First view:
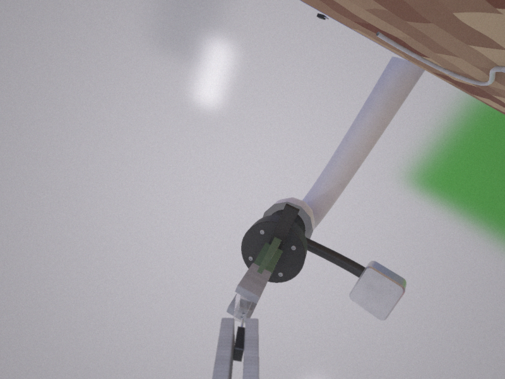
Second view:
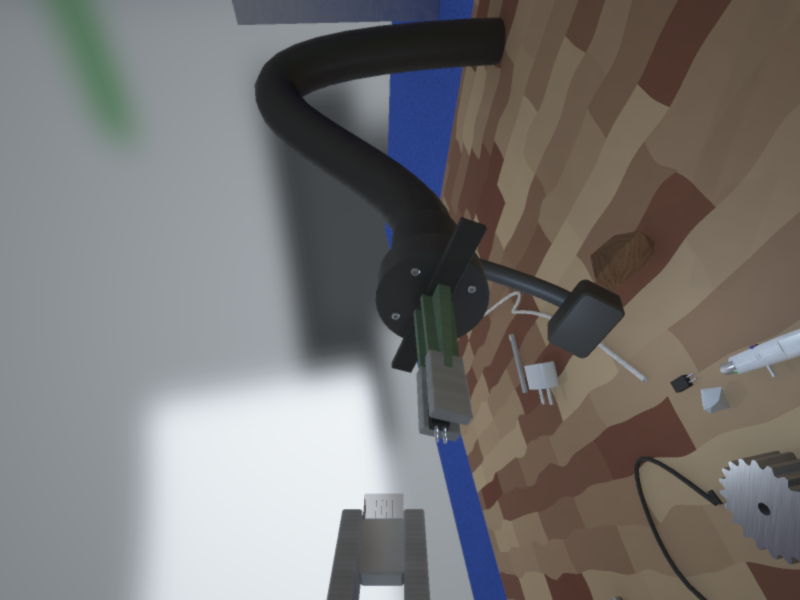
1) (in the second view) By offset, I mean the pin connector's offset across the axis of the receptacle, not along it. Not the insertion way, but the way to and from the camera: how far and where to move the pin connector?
8 mm closer to the camera
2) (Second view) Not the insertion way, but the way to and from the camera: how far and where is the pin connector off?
8 mm too far from the camera
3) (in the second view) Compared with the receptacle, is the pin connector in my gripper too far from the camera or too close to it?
It's too far from the camera.
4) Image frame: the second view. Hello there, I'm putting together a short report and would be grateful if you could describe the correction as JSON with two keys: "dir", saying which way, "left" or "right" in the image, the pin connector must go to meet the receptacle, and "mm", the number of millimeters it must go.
{"dir": "left", "mm": 22}
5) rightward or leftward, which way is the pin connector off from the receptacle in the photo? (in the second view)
rightward
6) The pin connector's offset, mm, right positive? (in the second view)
22 mm
